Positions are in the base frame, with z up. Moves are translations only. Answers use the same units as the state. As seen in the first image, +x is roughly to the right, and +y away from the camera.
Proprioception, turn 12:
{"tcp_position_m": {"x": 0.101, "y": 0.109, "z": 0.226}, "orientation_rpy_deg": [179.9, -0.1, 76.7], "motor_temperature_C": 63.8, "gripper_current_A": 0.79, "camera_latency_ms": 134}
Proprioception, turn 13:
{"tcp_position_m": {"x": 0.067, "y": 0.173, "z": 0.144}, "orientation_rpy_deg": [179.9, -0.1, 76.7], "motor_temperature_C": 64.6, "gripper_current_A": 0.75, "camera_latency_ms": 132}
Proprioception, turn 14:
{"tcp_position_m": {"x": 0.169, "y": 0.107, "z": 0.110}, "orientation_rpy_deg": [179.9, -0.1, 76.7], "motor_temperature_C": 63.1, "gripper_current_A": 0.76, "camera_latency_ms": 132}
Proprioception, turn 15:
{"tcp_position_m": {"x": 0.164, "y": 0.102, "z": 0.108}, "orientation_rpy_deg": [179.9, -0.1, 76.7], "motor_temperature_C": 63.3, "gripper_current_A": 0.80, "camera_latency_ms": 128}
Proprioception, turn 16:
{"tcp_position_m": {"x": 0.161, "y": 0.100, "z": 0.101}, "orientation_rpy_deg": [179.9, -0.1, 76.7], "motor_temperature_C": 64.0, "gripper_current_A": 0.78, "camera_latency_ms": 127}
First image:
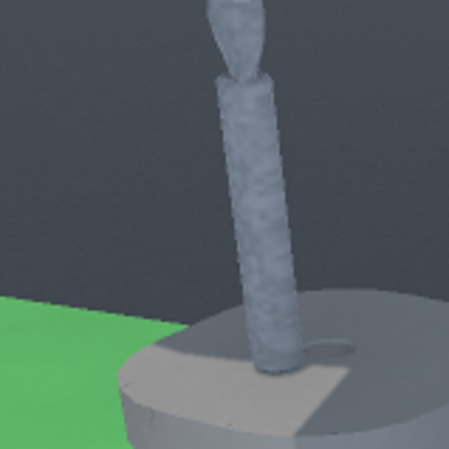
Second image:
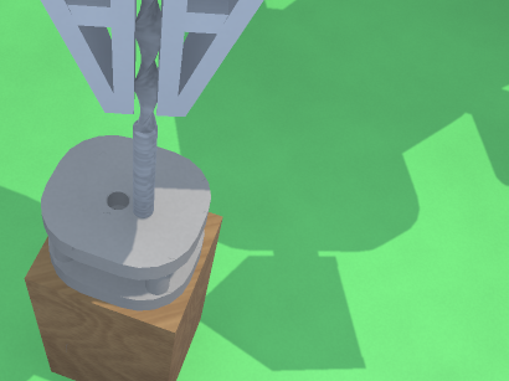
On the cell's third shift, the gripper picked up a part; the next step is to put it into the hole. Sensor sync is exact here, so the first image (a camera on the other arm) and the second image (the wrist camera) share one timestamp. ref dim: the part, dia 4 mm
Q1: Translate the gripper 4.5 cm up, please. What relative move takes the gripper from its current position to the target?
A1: {"x": 0.000, "y": 0.000, "z": 0.045}

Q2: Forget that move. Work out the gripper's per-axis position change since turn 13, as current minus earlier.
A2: {"x": 0.094, "y": -0.073, "z": -0.043}
